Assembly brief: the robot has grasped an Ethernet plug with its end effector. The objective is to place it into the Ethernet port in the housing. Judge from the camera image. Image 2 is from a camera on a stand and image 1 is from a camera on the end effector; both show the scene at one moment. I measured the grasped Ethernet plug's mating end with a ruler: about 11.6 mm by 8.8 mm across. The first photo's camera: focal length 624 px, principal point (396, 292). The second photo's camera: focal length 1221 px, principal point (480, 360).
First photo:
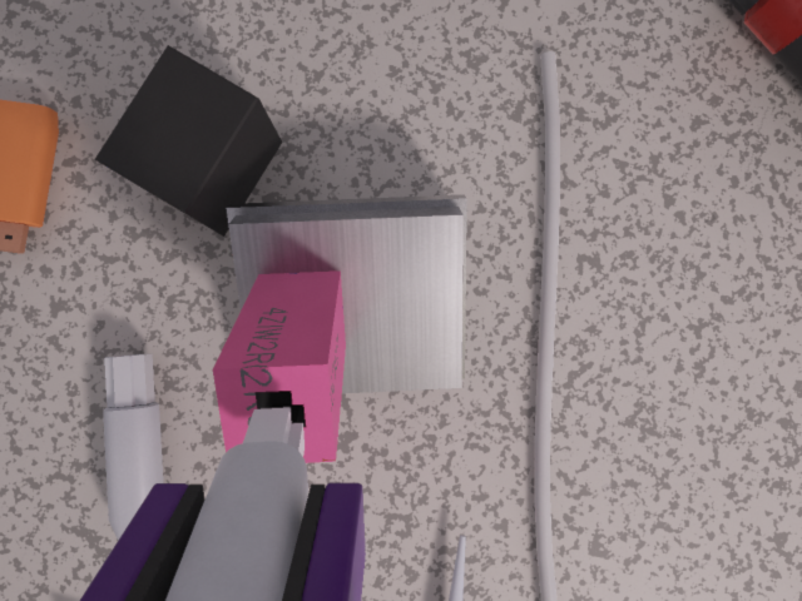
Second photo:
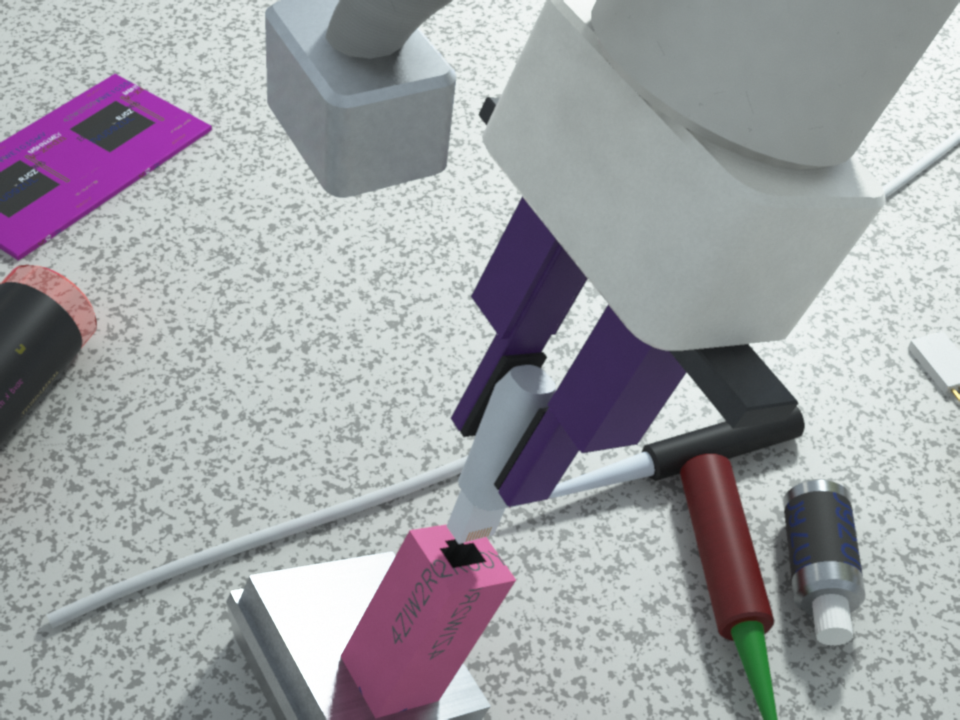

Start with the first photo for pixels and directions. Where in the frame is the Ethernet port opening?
(276, 417)
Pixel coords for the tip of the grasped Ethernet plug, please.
(274, 436)
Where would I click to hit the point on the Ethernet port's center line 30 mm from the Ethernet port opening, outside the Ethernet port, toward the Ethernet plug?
(249, 523)
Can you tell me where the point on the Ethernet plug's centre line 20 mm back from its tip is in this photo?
(259, 496)
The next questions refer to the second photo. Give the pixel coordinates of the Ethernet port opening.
(463, 555)
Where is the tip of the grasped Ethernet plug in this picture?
(470, 531)
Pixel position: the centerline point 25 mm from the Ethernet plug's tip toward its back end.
(498, 463)
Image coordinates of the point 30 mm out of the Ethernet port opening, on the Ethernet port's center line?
(509, 476)
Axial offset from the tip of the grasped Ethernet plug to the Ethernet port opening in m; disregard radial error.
0.009 m
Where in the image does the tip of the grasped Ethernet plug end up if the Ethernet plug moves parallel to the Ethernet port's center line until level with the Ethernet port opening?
(457, 553)
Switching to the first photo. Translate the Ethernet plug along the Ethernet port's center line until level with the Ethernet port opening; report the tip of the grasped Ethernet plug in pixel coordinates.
(280, 410)
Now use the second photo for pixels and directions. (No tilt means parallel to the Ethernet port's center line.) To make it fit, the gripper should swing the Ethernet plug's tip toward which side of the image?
Left
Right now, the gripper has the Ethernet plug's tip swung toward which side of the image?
Right
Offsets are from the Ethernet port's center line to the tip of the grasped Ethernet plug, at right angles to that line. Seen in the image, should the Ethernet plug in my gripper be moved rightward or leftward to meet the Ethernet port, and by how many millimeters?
Rightward, 2 mm
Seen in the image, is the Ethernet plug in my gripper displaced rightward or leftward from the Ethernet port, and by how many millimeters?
Leftward, 2 mm
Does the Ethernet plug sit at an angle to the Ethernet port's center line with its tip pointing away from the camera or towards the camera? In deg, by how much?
4° away
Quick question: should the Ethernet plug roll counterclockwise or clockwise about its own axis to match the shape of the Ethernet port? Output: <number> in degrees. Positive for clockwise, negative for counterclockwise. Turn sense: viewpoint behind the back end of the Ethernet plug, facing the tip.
-1
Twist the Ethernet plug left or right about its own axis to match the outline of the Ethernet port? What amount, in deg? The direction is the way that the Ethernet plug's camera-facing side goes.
1° right
